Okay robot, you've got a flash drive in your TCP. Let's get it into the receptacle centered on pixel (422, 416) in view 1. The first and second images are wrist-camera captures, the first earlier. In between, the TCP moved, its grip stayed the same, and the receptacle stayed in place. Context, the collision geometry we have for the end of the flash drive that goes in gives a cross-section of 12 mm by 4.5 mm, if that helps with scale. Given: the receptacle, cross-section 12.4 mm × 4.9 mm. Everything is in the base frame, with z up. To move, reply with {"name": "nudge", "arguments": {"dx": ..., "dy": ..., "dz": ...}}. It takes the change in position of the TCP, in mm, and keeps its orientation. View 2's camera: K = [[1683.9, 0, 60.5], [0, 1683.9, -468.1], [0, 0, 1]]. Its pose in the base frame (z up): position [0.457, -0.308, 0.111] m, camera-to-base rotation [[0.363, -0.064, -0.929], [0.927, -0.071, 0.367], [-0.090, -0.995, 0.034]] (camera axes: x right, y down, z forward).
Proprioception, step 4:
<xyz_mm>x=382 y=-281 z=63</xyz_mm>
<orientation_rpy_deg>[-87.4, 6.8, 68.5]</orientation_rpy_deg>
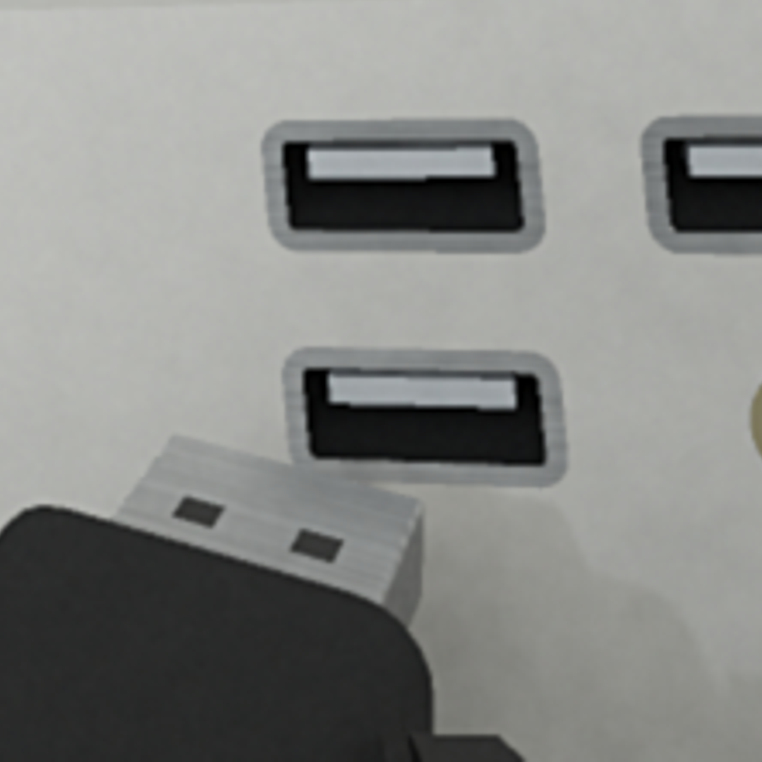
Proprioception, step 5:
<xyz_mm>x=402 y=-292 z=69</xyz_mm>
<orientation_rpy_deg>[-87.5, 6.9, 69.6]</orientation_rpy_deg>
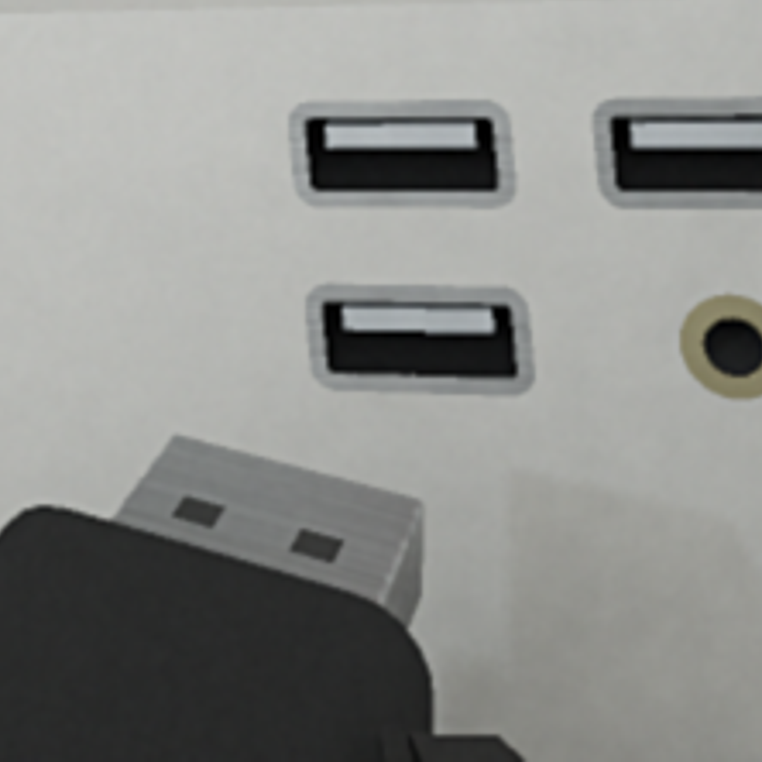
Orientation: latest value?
[-87.5, 6.9, 69.6]

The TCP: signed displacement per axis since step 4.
x=20 y=-11 z=6

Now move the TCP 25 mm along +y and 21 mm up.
{"name": "nudge", "arguments": {"dx": 0, "dy": 25, "dz": 21}}
